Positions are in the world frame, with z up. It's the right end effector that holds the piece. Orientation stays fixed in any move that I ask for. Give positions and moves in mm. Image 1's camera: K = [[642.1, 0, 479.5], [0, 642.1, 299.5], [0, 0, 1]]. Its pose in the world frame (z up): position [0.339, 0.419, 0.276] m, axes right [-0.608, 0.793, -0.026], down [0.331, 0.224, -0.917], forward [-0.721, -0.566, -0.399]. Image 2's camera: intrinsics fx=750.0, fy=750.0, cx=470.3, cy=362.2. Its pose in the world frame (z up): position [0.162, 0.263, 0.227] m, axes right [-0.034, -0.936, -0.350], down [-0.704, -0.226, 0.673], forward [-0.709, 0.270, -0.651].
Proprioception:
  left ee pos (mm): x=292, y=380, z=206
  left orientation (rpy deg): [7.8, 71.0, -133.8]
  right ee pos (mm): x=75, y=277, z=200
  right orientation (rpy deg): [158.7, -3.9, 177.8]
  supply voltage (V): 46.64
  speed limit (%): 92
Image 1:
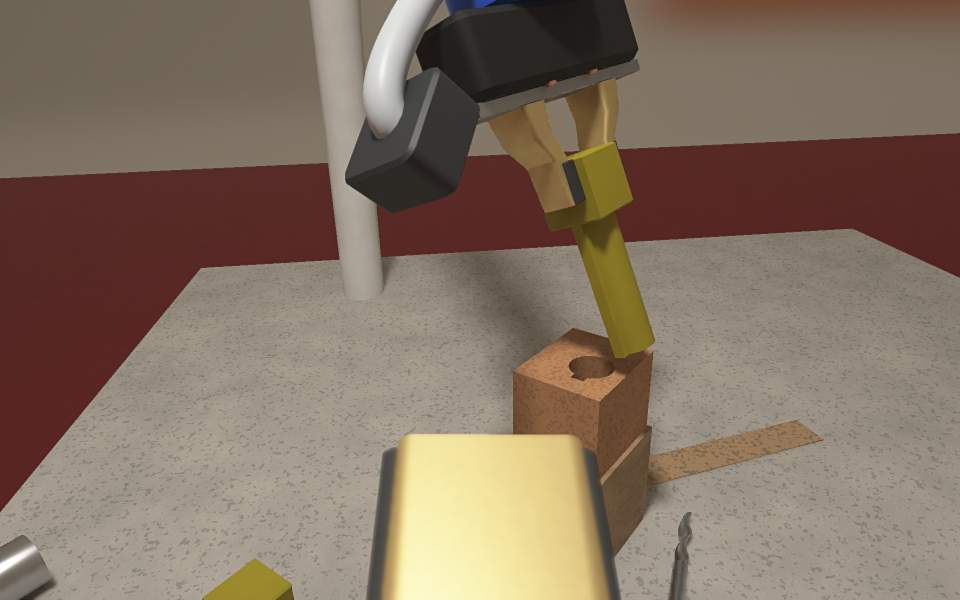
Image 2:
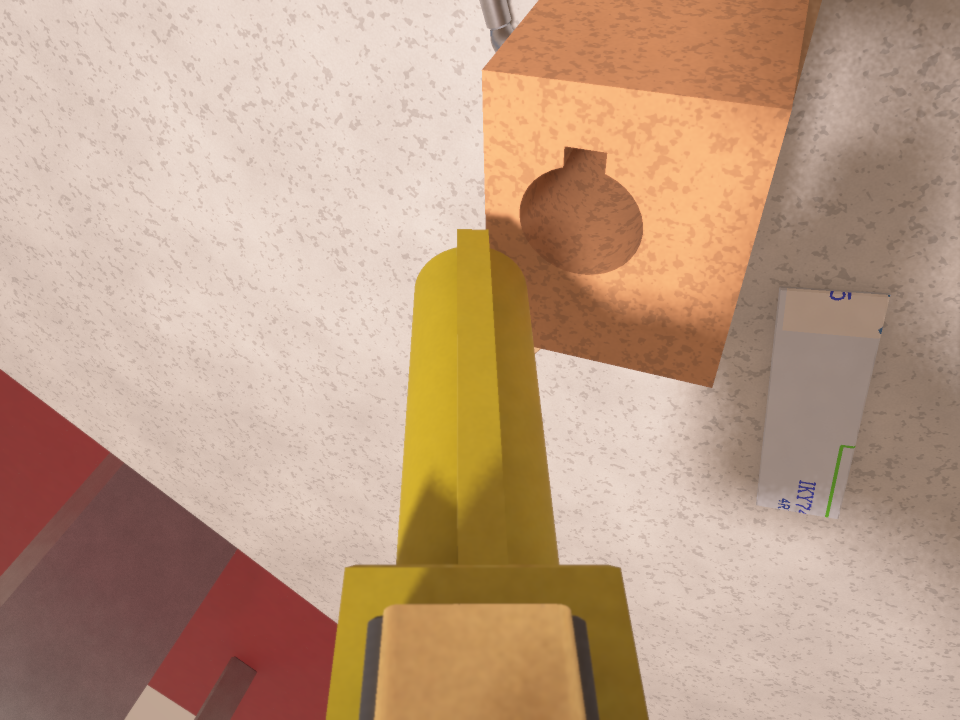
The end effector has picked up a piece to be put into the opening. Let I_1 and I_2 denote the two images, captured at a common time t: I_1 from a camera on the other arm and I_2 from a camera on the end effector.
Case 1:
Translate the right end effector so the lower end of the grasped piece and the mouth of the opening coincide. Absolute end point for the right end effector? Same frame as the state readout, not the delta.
x=86, y=260, z=187
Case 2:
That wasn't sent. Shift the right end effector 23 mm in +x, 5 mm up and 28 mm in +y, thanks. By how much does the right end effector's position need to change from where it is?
x=23, y=28, z=5
